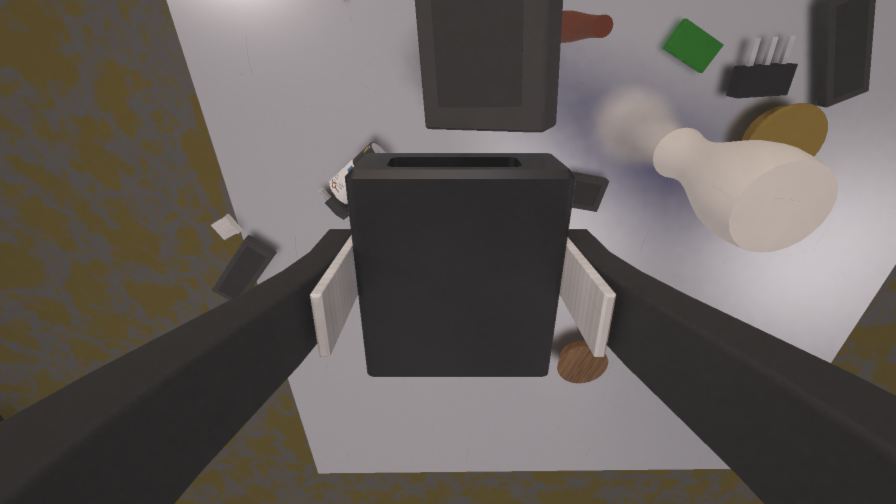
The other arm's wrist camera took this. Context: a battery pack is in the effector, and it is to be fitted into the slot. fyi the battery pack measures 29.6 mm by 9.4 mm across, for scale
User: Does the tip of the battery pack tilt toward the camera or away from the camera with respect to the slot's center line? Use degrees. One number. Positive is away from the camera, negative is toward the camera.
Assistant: 1
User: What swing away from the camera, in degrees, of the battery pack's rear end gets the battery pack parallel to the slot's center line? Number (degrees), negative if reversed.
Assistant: 1
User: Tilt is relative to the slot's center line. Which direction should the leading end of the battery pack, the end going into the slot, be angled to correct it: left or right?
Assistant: left
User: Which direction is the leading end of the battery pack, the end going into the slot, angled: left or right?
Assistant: right
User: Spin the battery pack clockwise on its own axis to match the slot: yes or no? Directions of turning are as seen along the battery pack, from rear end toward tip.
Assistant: No
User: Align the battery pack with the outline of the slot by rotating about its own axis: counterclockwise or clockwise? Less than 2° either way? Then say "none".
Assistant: Counterclockwise
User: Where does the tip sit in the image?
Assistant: (487, 127)
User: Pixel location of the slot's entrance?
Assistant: (454, 161)
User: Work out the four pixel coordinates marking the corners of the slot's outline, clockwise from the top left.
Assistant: (391, 157), (516, 157), (523, 167), (385, 167)
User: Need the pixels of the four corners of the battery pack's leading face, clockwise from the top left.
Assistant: (426, 129), (444, 123), (554, 126), (541, 132)
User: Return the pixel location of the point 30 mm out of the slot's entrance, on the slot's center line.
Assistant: (455, 14)
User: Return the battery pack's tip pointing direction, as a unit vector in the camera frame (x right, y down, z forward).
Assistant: [0.06, 0.89, 0.44]
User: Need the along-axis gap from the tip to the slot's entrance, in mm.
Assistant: 7.7 mm
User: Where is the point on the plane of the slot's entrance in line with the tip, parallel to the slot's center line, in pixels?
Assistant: (486, 161)
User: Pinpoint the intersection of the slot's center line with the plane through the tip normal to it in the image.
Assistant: (454, 127)
